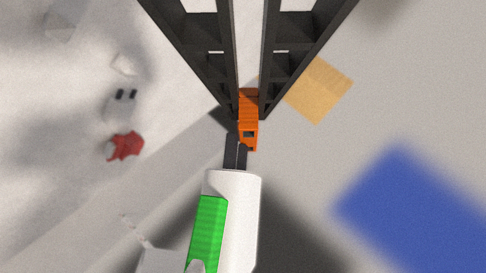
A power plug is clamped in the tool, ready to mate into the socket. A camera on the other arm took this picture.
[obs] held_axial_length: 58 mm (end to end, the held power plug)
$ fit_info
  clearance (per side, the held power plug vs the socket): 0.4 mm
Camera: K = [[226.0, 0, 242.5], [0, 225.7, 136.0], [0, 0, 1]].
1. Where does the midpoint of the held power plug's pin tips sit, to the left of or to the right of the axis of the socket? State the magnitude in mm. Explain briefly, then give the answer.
Tip at (238, 139), socket at (248, 142)
Gap along the axis ≈ 2.0 mm
Pushed straight in, it lands at (238, 135)
Its miss has a component of 9.8 px left
Scale that way ≈ 1.96 px/mm
Offset = 9.8 / 1.96 = 5.0 mm
So: 5.0 mm left

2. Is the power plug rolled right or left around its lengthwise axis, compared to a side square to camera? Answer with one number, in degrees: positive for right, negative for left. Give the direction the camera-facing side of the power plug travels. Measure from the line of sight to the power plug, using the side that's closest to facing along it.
-15

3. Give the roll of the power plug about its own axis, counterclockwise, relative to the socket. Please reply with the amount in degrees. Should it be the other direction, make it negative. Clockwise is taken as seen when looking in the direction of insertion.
11

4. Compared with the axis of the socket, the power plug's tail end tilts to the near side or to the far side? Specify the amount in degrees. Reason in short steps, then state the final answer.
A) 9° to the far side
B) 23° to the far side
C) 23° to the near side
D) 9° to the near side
If it were straight, the power plug would be seen about 69° from end-on
It's seen about 78° from end-on
Its tail end leans 78 - 69 = 9° to the far side, so its tip points to the near side
So: A

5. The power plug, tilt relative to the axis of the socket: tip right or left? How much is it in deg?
5° right

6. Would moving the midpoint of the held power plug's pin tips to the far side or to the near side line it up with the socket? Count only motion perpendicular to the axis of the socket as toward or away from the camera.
Far side
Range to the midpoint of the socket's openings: 12.0 cm
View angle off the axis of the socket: 70°
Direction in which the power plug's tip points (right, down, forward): [0.09, -0.97, 0.23]
